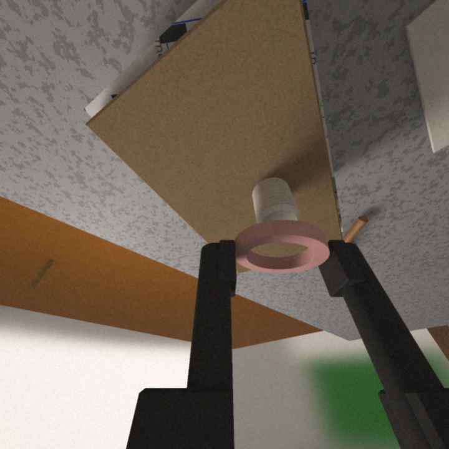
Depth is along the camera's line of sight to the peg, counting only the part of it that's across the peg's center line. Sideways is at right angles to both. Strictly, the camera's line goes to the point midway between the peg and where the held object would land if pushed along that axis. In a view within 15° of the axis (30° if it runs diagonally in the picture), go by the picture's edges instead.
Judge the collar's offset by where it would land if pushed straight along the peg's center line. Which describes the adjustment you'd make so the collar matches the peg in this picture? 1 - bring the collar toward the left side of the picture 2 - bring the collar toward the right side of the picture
2
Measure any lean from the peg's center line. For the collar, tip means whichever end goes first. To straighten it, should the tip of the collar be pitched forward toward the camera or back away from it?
The tip should be pitched back away from the camera.
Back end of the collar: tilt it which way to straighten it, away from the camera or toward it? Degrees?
Toward the camera, 8°
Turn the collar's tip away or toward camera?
away
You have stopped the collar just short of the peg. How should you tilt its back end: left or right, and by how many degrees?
Right, 8°
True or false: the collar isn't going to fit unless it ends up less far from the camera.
True
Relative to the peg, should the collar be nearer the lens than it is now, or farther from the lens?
Nearer
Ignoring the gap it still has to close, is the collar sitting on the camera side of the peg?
No
